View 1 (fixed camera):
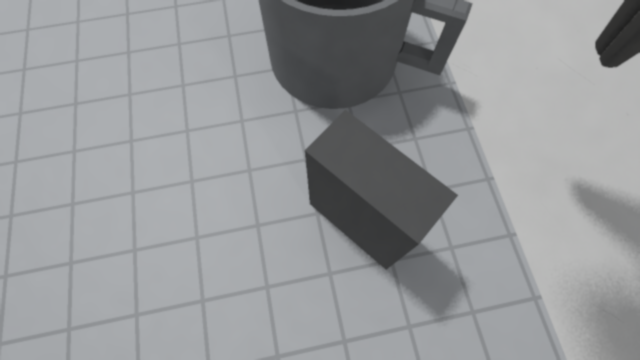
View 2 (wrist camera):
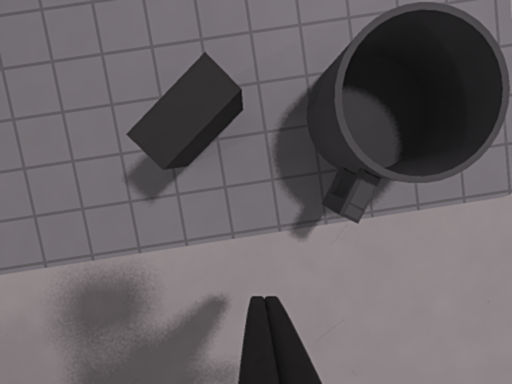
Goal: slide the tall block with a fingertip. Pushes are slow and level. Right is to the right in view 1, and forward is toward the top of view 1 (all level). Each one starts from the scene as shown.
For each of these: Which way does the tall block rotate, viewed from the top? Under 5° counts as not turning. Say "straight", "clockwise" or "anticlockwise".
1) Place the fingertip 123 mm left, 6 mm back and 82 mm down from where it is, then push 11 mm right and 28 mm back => anticlockwise
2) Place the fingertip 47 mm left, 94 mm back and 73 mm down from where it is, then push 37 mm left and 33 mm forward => clockwise
